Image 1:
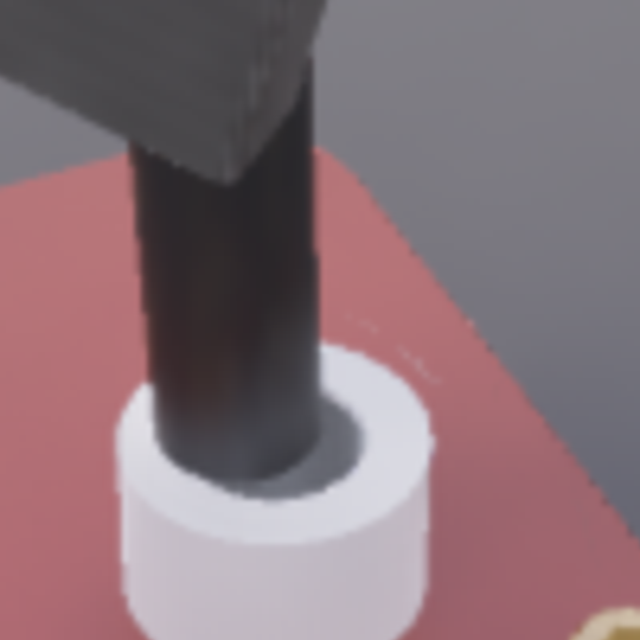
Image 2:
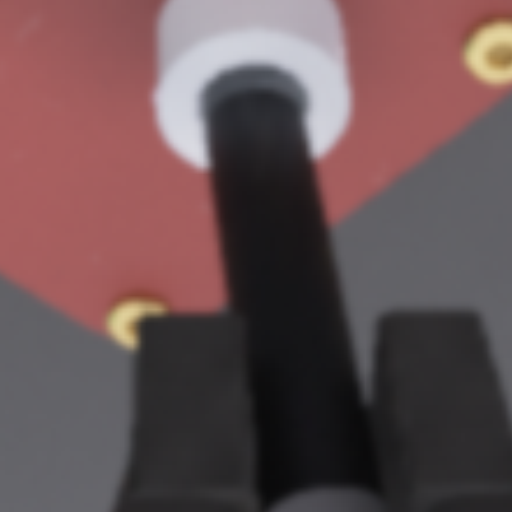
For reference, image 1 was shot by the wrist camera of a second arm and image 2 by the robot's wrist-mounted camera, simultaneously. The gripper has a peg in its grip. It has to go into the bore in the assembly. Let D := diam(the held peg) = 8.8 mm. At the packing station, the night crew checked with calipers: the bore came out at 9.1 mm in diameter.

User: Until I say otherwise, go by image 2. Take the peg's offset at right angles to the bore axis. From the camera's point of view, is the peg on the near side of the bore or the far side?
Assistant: The far side.
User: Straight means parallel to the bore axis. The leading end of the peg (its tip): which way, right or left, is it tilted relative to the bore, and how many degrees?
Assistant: Left, 5°
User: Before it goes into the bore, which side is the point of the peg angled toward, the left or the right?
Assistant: It's angled toward the left.
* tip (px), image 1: (238, 422)
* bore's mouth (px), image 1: (274, 438)
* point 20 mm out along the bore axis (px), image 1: (273, 116)
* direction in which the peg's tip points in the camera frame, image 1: [0.05, 0.65, 0.76]
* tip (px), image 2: (254, 128)
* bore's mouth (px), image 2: (253, 106)
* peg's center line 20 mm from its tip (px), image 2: (285, 302)
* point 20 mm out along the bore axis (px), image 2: (262, 280)
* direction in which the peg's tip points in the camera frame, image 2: [-0.07, -0.56, 0.83]
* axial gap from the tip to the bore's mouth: 1 mm
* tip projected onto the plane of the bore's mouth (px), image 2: (254, 124)
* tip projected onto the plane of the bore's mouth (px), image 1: (238, 430)
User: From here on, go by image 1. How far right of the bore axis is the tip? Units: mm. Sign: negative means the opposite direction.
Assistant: -2
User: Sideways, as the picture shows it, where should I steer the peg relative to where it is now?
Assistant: Further right
